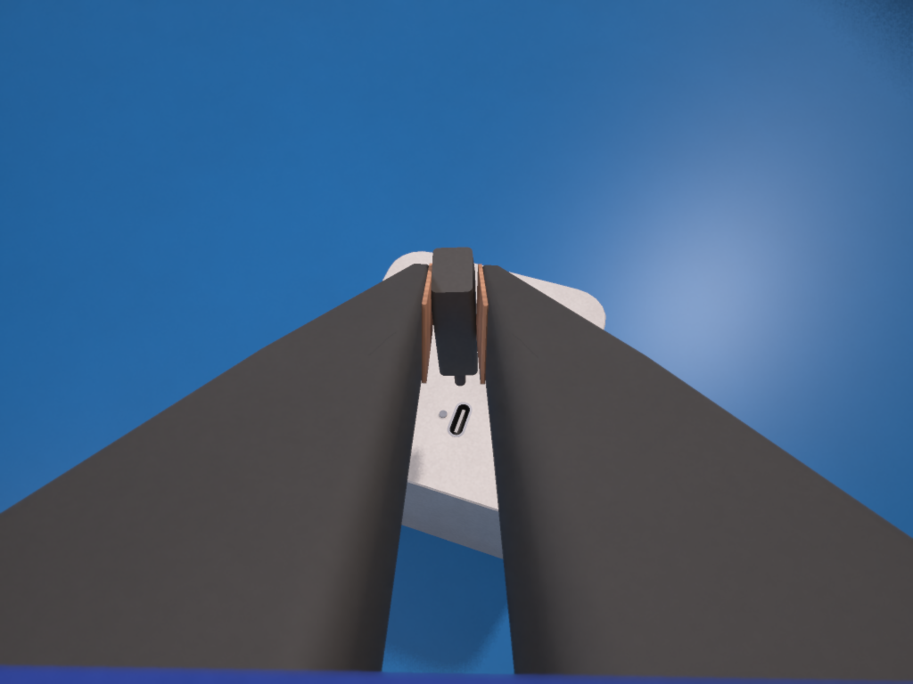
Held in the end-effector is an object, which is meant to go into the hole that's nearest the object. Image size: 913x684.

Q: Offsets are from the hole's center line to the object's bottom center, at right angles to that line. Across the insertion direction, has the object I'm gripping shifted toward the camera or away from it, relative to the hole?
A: It has shifted away from the camera.

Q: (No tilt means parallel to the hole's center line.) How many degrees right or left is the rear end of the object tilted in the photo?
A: 4° left.

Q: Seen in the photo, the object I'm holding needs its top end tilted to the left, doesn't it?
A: No

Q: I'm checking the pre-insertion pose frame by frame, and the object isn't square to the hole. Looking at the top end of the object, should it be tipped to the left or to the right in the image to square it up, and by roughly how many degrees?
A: To the right, about 4°

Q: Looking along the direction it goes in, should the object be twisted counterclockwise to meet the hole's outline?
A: No.
